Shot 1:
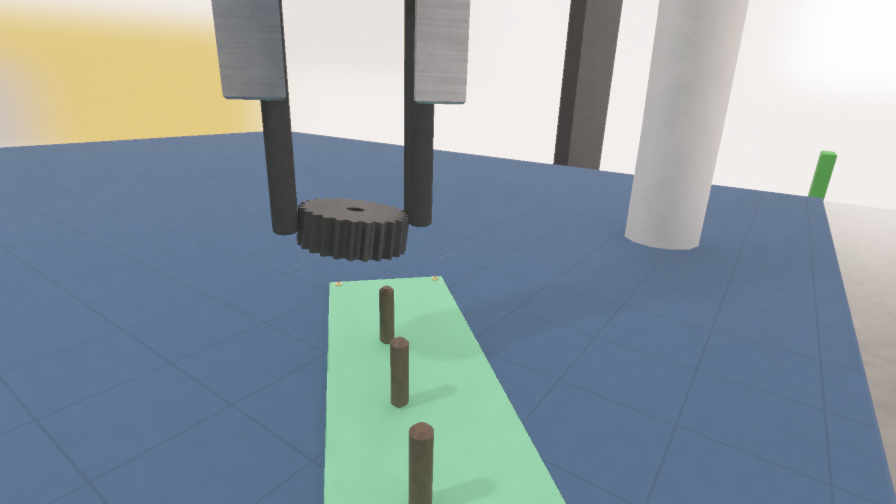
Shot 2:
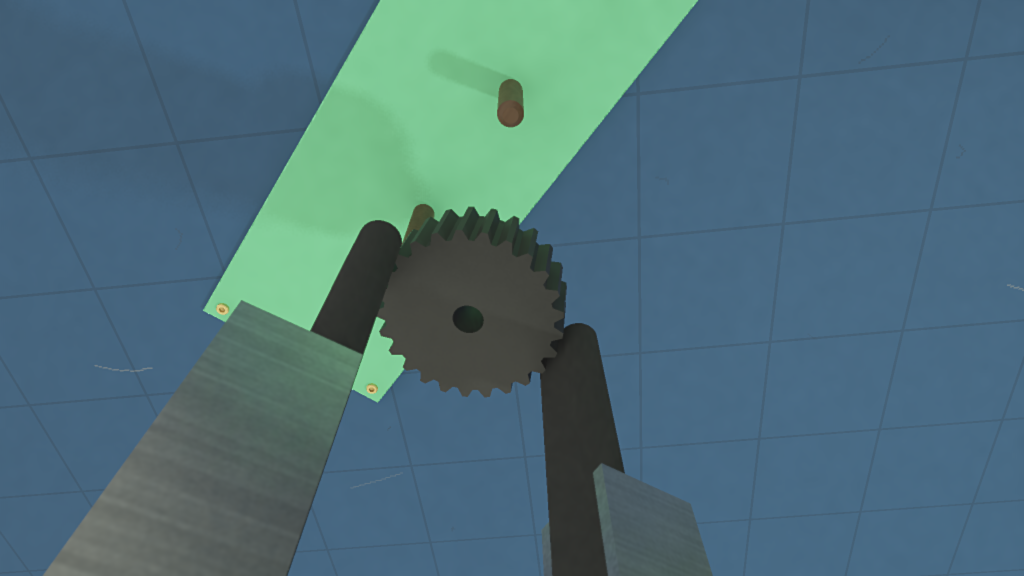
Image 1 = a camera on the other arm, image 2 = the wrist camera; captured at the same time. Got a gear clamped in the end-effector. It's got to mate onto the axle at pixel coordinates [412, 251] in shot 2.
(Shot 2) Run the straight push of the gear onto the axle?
No. Swing the gear's tail end 7° right, pivoting on its leading end. Shift the gear 19.3 mm left and 6.8 mm farther from the camera. Then slide it straight on.
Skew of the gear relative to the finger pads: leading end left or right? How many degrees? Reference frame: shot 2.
7° right
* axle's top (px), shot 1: (386, 287)
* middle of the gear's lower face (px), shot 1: (352, 244)
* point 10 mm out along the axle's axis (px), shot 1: (386, 267)
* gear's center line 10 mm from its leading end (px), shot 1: (354, 221)
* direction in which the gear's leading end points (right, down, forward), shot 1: [-0.14, 0.95, 0.27]
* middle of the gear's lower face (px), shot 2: (478, 289)
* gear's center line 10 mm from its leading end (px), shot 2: (471, 309)
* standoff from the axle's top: 26.2 mm
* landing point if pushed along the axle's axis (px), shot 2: (482, 244)
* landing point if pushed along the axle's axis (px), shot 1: (354, 302)
